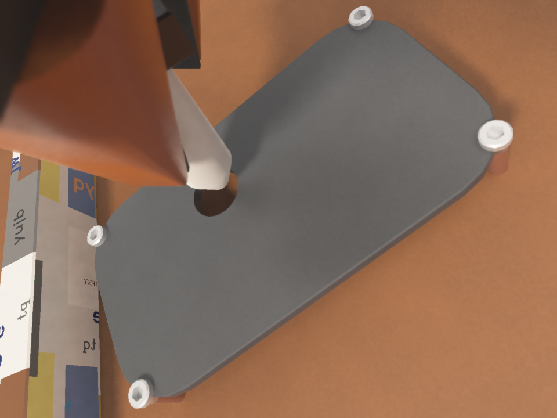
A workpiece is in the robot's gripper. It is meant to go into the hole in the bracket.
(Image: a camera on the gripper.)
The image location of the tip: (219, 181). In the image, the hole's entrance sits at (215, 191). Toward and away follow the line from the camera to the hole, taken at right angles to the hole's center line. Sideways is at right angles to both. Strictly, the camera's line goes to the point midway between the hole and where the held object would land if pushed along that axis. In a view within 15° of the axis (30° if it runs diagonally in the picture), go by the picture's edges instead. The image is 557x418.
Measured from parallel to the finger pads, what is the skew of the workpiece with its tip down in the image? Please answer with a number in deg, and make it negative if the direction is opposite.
0

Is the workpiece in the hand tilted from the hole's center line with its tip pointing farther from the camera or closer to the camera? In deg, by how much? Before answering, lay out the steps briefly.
Tip at (219, 181)
20 mm back along its center line: (185, 140)
If it were straight, that would be at (173, 146)
The difference has a component of 5.1 px closer to the camera
At about 2.78 px/mm, that's 5.1 / 2.78 = 1.8 mm
Its tail end leans asin(1.8 / 20) = 5° that way, so its tip points farther from the camera
Answer: 5° farther

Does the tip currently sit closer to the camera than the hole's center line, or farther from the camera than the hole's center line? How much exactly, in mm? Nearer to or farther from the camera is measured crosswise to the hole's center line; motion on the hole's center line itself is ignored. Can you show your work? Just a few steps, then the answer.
Tip at (219, 181), hole at (215, 191)
Gap along the axis ≈ 4.7 mm
Pushed straight in, it lands at (228, 187)
Its miss has a component of 8.5 px closer to the camera
Scale that way ≈ 2.58 px/mm
Offset = 8.5 / 2.58 = 3.3 mm
Answer: 3.3 mm closer
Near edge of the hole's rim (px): (231, 203)
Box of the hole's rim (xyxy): [193, 167, 238, 216]
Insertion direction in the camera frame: [0.44, 0.36, 0.82]
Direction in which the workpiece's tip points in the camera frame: [0.28, 0.43, 0.86]
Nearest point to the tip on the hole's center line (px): (206, 185)
